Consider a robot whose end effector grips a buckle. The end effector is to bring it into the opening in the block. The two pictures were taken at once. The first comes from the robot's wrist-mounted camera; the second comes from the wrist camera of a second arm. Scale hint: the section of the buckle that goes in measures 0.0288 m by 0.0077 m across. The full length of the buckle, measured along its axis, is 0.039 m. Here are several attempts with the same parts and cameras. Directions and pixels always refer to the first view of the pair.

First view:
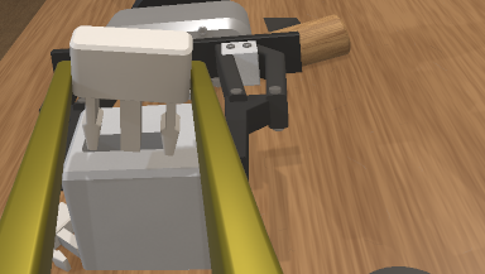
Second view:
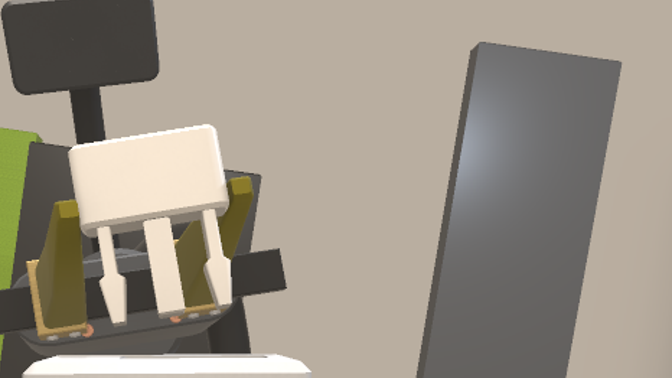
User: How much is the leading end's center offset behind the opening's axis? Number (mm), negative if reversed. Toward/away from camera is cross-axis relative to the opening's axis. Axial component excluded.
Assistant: -12.3
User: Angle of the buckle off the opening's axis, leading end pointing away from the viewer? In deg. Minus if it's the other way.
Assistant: 8.2
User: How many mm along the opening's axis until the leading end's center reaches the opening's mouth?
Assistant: 8.6 mm

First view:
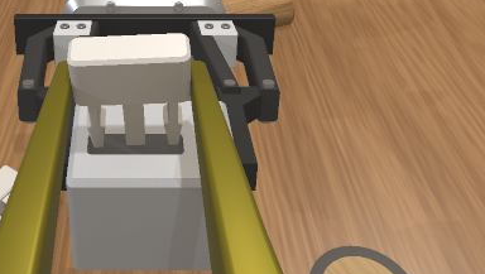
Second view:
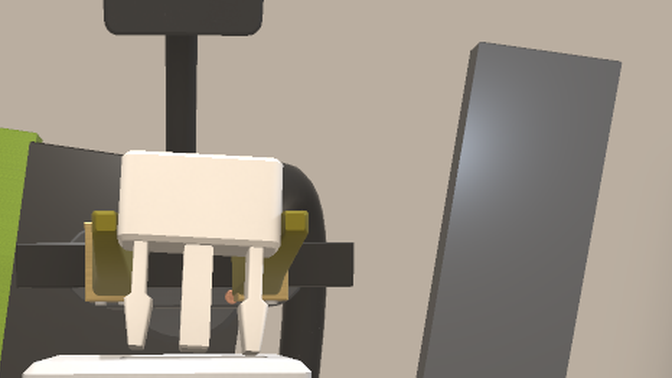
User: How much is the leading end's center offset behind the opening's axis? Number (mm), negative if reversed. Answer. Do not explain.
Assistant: 2.2
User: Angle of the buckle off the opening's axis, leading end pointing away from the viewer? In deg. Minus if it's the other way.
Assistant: 9.0
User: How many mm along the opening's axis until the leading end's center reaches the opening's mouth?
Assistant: 1.4 mm

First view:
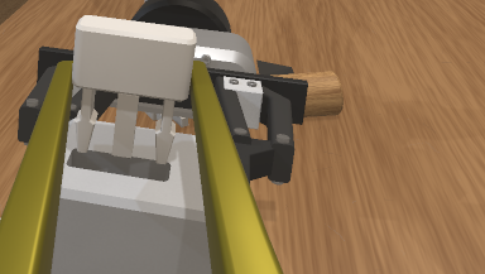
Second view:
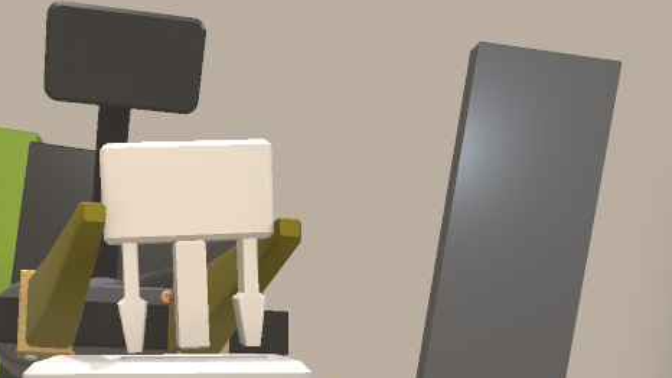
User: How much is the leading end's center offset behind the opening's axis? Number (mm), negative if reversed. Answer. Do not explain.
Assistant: 3.6
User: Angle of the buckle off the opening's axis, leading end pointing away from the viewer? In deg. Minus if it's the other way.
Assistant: -3.5
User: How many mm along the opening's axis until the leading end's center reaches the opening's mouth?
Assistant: 2.1 mm

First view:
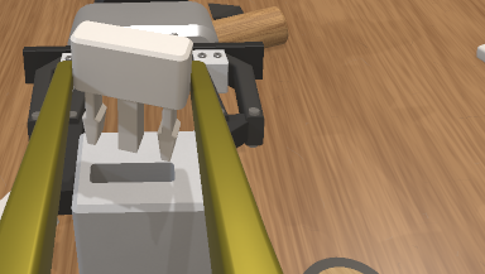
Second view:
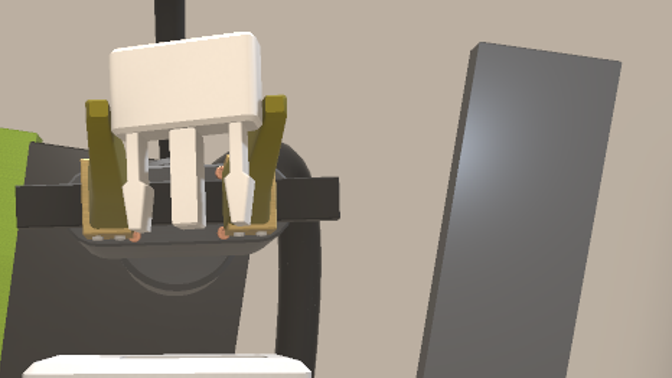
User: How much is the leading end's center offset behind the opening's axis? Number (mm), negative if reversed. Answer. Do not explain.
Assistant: -13.7
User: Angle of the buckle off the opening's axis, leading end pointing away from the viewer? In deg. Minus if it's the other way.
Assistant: 0.2
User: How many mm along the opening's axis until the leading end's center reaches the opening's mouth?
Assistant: 28.0 mm

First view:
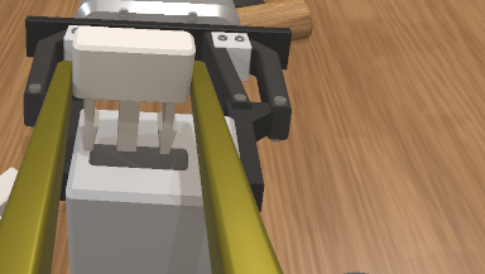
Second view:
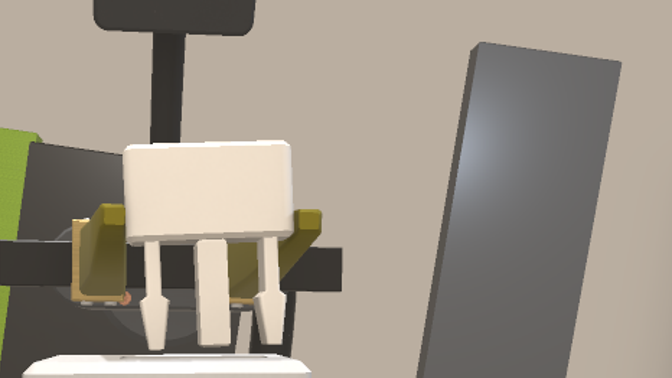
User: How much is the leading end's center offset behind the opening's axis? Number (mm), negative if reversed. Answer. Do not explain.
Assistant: 3.3
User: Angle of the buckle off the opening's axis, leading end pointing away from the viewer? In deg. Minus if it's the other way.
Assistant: 0.2
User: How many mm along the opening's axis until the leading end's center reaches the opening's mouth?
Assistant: 2.3 mm

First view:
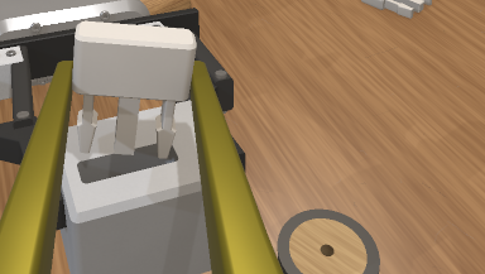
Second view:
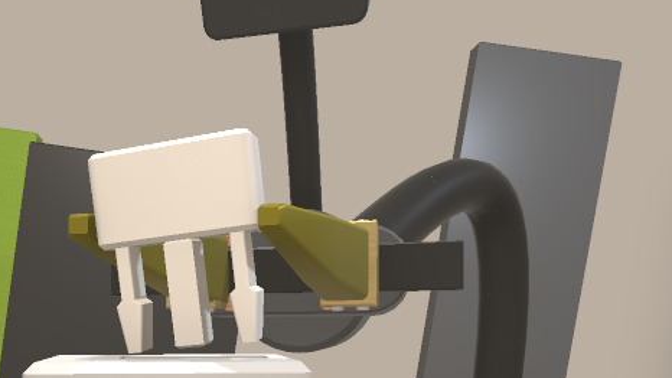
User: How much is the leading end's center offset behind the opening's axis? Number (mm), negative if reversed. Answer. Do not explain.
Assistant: 3.4
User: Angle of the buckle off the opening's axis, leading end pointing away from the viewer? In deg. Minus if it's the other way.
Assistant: -5.1
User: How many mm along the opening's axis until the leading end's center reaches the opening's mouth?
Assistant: 2.5 mm
